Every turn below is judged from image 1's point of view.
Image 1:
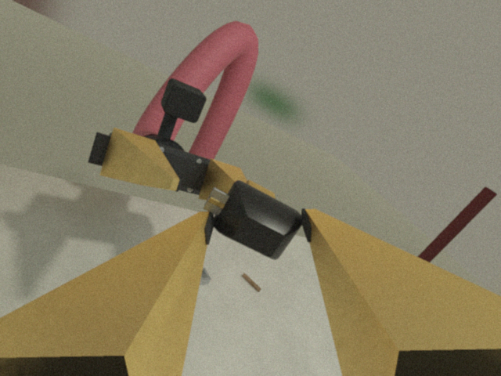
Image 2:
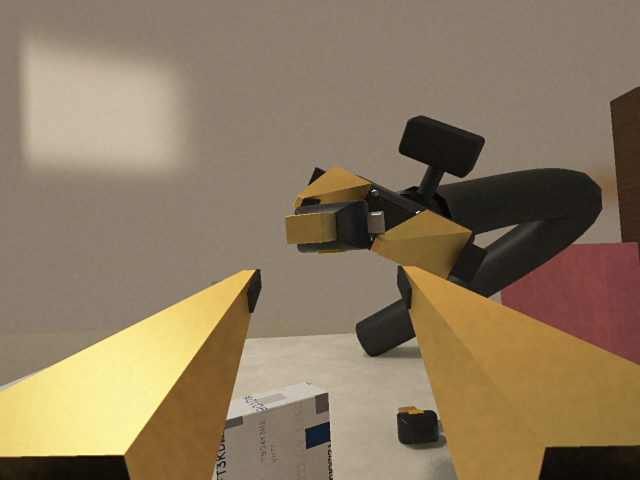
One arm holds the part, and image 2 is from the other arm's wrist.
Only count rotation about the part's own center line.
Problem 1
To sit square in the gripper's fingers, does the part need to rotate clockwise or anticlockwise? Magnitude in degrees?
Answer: Anticlockwise, 31 degrees
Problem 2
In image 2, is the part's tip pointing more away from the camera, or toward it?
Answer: Toward
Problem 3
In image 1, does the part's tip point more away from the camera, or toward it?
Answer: Away
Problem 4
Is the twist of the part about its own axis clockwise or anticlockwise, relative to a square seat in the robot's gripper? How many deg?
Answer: Clockwise, 31 degrees
